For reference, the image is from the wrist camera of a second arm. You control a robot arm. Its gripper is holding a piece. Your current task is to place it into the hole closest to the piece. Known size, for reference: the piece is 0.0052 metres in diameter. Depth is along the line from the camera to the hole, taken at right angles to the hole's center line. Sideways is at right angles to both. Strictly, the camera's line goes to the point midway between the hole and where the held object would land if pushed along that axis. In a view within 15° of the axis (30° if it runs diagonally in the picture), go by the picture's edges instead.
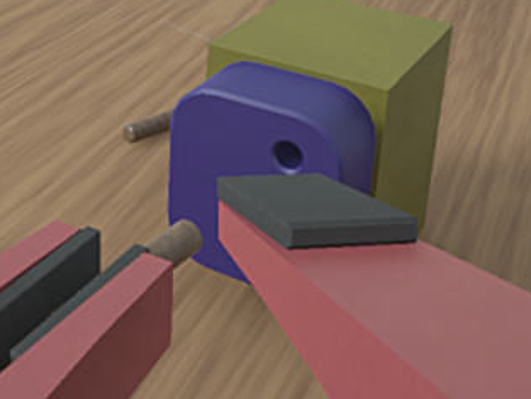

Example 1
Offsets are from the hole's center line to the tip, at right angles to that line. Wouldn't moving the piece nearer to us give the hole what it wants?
No
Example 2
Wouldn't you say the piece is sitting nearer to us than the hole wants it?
Yes
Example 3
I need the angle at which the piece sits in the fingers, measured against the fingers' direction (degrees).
4
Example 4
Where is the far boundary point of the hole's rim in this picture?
(278,165)
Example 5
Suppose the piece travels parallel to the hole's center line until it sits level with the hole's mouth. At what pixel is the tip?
(290,142)
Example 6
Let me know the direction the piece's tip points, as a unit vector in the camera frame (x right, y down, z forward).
[0.57, -0.22, 0.79]
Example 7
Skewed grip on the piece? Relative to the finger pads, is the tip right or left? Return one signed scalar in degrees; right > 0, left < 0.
+3
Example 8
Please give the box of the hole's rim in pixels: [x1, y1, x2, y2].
[273, 142, 301, 171]
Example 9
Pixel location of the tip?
(190,234)
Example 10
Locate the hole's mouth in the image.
(287,156)
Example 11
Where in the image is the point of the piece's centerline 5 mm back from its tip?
(171,248)
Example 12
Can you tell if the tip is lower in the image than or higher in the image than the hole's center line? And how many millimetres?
1.6 mm higher
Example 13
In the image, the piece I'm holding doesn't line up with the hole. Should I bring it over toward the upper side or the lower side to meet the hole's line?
lower
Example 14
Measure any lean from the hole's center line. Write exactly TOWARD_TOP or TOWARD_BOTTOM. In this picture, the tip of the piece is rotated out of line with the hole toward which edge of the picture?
TOWARD_BOTTOM
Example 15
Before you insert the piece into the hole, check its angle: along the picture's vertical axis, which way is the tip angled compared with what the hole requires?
Down
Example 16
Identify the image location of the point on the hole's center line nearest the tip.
(187,251)
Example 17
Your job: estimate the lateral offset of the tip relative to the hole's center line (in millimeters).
3.1
